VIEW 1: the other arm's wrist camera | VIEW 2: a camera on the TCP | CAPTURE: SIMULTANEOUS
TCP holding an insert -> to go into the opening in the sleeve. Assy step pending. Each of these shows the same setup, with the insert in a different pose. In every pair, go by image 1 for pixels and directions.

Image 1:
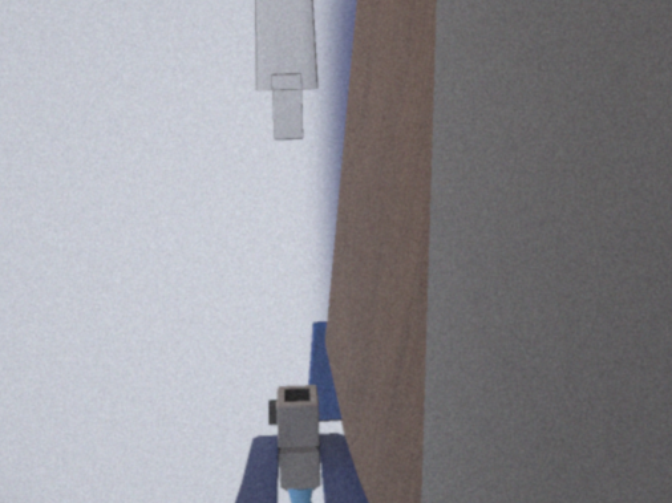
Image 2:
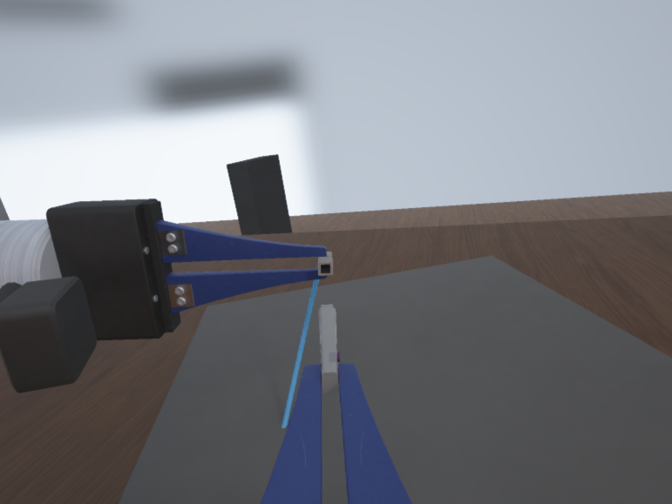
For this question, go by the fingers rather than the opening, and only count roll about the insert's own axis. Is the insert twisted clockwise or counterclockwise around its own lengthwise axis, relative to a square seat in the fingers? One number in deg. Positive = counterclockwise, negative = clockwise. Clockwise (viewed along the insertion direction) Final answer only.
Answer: 0
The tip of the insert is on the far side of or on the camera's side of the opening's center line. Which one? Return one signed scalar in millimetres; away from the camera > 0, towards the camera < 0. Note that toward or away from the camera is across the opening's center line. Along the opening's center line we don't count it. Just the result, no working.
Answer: 0.0
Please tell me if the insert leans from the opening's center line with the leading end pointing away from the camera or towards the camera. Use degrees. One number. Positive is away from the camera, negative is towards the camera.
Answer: 0
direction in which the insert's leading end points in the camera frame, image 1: [0.03, 0.96, 0.27]

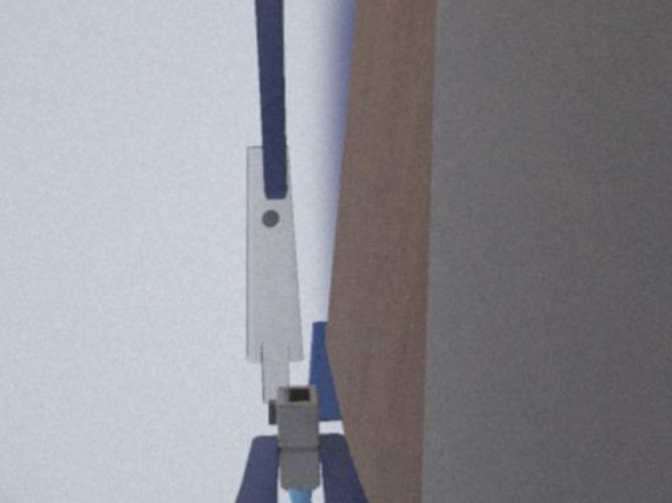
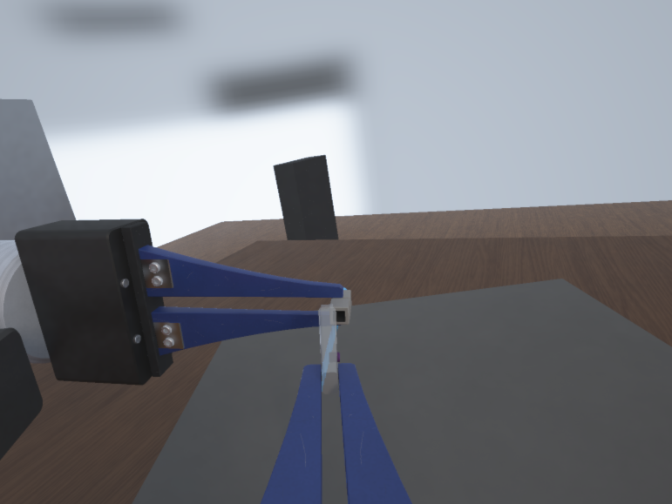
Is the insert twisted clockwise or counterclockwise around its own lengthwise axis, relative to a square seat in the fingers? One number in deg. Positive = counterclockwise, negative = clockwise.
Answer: 0
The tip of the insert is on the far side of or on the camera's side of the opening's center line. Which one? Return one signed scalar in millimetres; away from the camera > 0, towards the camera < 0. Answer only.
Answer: -5.5
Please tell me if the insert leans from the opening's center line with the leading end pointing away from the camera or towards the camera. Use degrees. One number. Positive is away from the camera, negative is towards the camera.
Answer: -8
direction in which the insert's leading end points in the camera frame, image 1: [0.03, 0.99, 0.13]

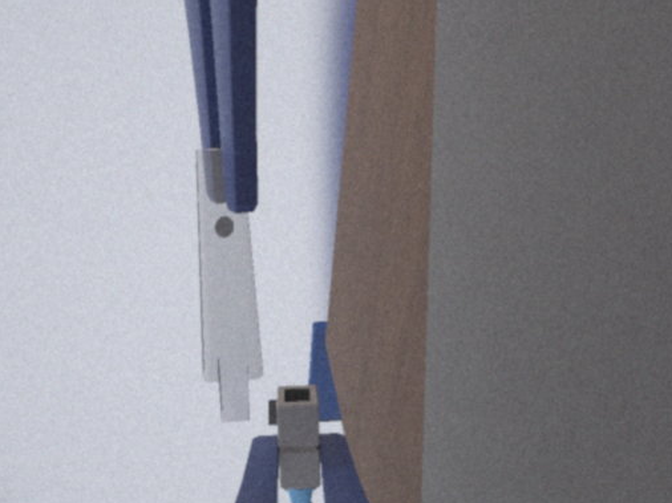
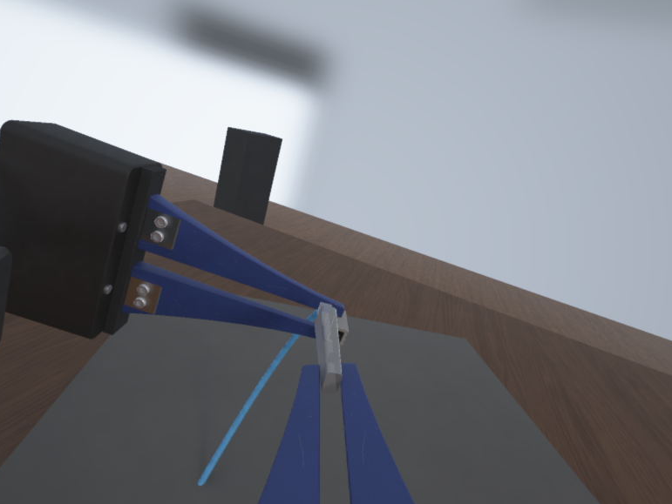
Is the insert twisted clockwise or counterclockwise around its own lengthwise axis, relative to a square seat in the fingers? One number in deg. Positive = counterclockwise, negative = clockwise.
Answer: -19
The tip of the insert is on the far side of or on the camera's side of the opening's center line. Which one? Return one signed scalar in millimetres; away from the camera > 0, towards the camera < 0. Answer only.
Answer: -11.1
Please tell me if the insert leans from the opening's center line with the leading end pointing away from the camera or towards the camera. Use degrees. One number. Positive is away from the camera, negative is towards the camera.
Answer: -2
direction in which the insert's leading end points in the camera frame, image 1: [0.03, 0.97, 0.24]
